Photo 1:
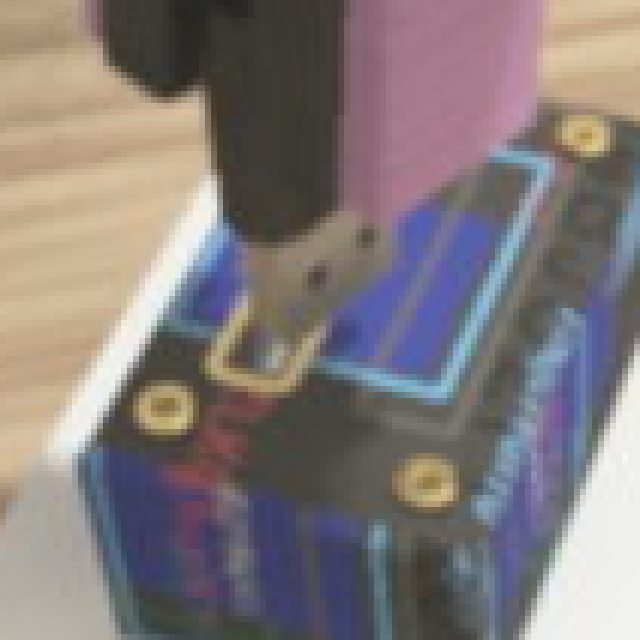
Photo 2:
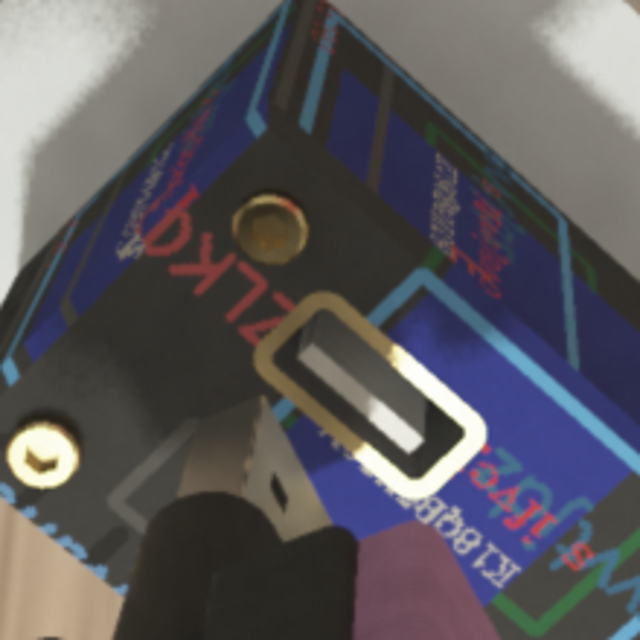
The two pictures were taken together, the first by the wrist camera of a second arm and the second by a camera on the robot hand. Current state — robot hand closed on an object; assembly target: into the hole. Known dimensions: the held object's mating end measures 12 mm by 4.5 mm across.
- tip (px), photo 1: (325, 294)
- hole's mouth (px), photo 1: (280, 318)
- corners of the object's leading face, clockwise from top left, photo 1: (248, 324), (357, 237), (400, 264), (291, 354)
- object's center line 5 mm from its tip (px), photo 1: (320, 248)
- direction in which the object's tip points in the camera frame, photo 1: [-0.07, 0.78, 0.62]
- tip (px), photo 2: (274, 489)
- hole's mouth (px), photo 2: (369, 395)
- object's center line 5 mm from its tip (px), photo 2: (264, 538)
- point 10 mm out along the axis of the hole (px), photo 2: (359, 483)
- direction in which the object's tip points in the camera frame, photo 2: [0.01, -0.24, 0.97]
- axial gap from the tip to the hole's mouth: 7.0 mm
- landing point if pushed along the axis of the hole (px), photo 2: (286, 427)
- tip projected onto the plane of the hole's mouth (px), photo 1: (331, 355)

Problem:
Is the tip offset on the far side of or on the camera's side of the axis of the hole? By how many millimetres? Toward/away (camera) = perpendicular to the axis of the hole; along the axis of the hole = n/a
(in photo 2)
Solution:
far side, 3.1 mm

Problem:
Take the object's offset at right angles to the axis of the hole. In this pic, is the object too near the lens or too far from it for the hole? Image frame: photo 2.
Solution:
Too far

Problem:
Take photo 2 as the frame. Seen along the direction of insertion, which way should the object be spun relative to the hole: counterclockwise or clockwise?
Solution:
It should be spun counterclockwise.

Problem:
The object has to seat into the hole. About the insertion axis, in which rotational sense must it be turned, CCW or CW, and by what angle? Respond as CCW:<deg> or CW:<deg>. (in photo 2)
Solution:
CCW:22

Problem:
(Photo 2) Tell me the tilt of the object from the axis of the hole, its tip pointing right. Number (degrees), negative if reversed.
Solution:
0

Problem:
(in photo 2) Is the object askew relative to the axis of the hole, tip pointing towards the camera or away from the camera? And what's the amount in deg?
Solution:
0°

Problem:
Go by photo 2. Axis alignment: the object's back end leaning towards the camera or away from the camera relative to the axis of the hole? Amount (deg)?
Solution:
0°

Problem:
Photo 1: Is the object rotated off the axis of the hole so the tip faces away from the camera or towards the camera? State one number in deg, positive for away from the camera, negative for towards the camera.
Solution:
0

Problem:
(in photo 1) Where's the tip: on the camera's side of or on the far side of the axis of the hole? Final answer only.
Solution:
camera's side

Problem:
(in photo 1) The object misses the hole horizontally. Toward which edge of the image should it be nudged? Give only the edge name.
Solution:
left

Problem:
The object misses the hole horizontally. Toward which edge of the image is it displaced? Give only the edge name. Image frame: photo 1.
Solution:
right
